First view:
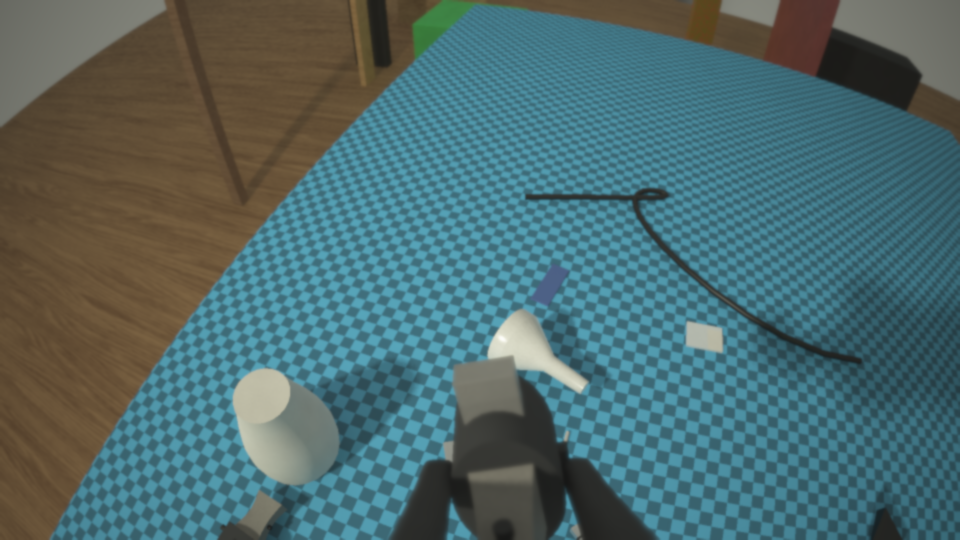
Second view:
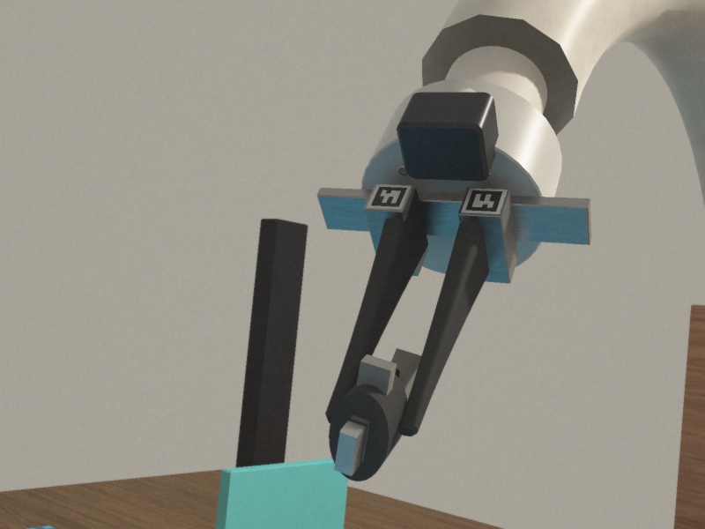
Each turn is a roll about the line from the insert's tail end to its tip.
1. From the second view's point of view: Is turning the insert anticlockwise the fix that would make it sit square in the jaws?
yes

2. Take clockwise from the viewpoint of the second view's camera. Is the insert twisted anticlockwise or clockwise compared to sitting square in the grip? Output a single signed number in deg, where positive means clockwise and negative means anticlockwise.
12

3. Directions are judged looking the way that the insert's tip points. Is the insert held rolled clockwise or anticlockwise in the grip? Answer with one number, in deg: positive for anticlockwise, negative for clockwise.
12

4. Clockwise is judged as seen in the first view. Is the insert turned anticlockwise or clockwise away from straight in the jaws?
anticlockwise
